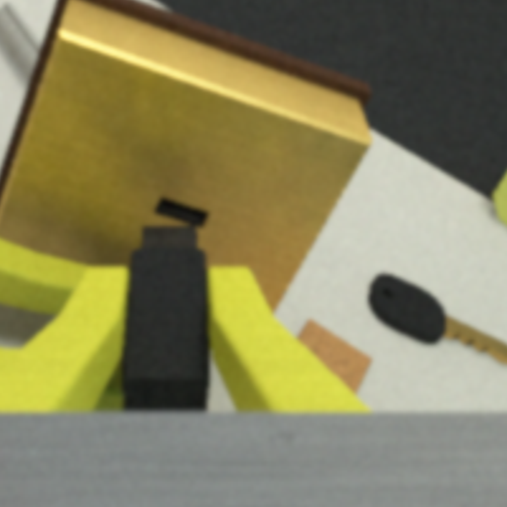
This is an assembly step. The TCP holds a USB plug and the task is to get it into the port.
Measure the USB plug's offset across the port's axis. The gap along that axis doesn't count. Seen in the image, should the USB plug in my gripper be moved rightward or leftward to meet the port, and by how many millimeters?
Rightward, 2.7 mm
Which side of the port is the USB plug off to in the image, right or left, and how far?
Left, 2.7 mm
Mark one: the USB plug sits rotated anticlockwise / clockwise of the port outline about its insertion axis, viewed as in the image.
anticlockwise
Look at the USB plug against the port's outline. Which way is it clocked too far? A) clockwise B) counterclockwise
B
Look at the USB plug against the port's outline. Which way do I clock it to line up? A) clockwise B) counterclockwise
A
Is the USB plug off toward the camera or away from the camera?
toward the camera
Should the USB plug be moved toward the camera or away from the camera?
away from the camera
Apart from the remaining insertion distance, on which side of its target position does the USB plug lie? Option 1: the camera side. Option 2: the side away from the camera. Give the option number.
1
